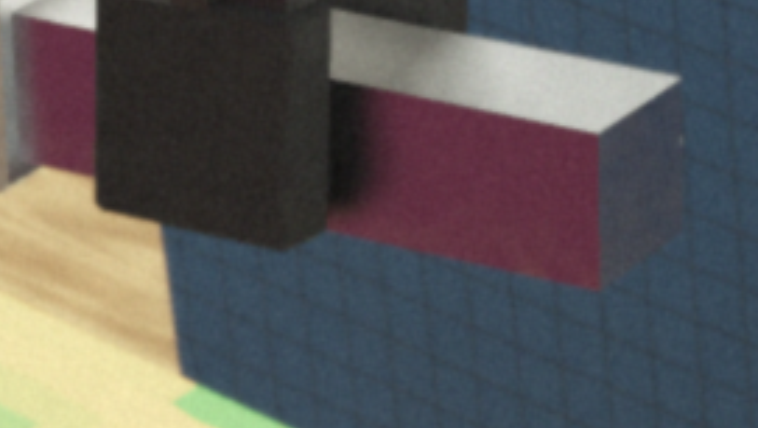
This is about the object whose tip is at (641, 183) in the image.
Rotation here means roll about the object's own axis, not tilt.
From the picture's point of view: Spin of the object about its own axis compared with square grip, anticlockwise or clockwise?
Anticlockwise

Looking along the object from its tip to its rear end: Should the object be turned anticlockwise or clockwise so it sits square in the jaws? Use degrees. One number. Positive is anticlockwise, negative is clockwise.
-5
